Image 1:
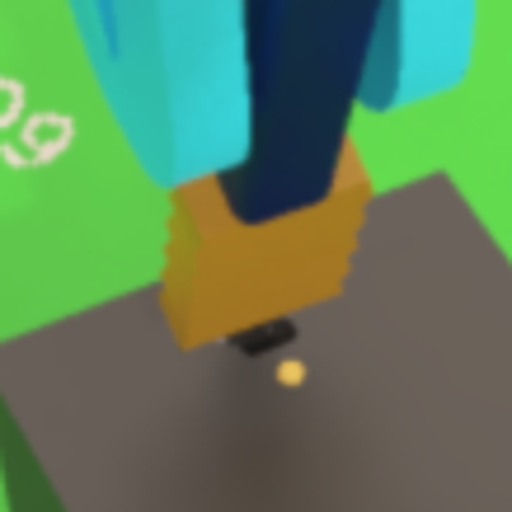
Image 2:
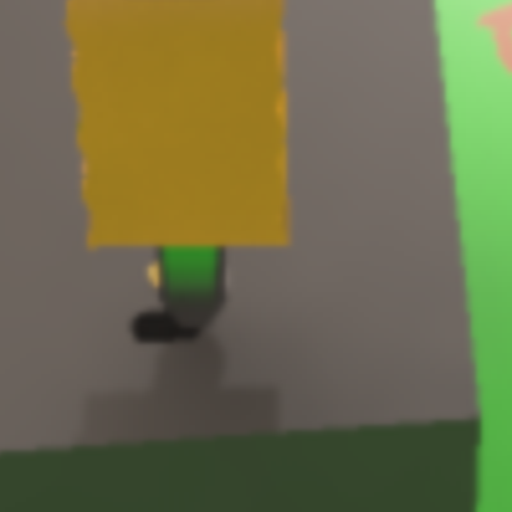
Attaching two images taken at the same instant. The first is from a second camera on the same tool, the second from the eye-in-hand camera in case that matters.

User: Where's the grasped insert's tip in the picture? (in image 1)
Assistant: (242, 336)
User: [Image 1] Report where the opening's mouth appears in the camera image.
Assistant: (267, 336)
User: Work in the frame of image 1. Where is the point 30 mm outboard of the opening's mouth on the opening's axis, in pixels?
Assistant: (262, 63)
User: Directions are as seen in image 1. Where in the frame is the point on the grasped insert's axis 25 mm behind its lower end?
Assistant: (270, 200)
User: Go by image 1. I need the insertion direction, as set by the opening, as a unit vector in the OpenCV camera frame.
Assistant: [-0.04, 0.51, 0.86]
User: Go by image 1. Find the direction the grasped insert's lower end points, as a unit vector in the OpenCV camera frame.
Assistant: [-0.14, 0.25, 0.96]
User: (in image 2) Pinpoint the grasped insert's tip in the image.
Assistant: (194, 320)
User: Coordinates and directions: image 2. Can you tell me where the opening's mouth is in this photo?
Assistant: (166, 325)
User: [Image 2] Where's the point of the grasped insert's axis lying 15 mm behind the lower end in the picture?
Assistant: (184, 144)
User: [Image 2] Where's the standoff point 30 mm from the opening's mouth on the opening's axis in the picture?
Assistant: (120, 51)
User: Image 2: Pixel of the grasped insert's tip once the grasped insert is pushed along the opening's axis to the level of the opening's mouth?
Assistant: (195, 327)
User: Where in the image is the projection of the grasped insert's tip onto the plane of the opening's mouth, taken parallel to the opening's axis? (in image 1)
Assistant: (242, 343)
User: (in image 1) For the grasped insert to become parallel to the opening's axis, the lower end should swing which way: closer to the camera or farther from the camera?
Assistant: closer
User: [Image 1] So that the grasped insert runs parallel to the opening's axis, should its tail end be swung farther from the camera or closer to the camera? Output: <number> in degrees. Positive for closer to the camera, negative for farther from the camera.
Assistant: -16
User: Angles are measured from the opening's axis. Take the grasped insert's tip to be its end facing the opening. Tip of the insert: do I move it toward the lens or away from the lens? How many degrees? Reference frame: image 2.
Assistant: Away from the lens, 17°
